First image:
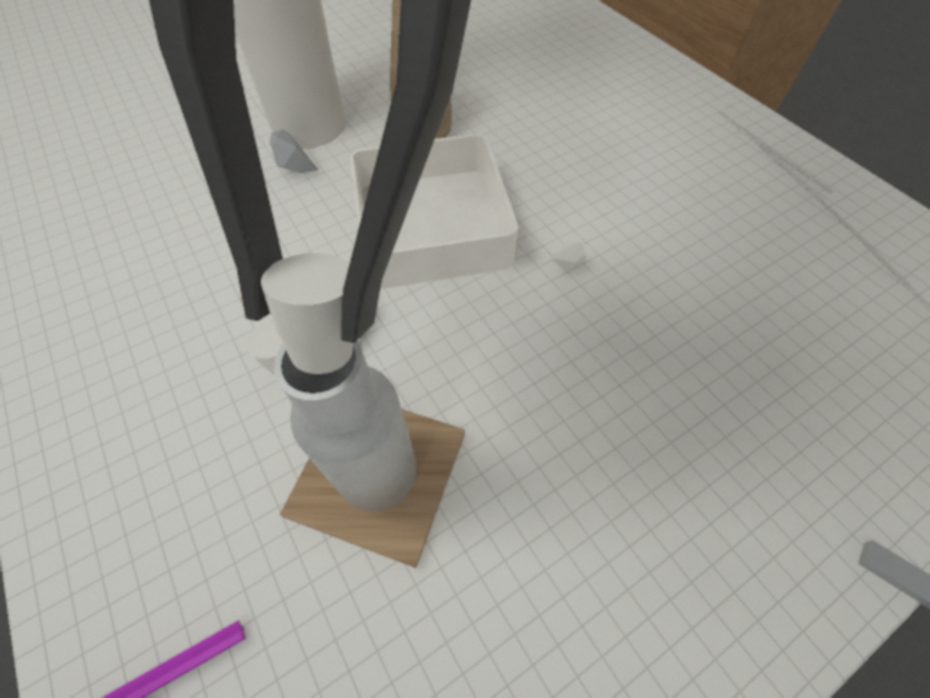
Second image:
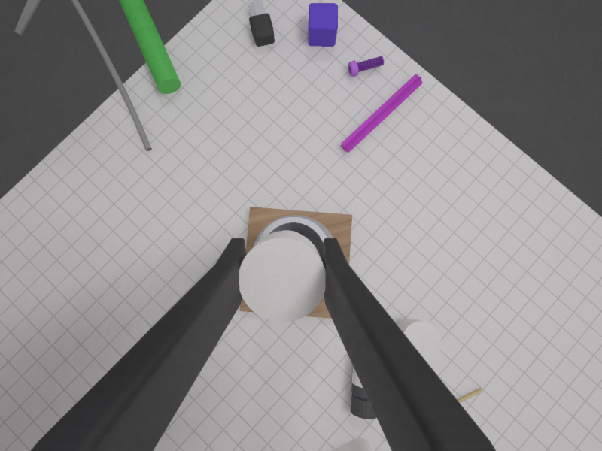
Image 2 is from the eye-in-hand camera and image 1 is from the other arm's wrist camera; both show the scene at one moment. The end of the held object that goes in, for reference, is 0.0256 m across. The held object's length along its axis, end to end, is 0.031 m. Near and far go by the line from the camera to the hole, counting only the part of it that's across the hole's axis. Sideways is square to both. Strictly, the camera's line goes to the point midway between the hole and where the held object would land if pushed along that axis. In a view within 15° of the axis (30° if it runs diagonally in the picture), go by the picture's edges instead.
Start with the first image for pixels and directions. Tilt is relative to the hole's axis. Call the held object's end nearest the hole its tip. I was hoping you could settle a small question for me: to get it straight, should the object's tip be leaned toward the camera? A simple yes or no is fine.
No

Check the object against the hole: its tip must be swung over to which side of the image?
Right

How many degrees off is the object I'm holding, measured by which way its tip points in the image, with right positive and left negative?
-12°

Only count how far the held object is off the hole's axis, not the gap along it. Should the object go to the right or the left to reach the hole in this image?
The left

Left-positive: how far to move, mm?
2 mm
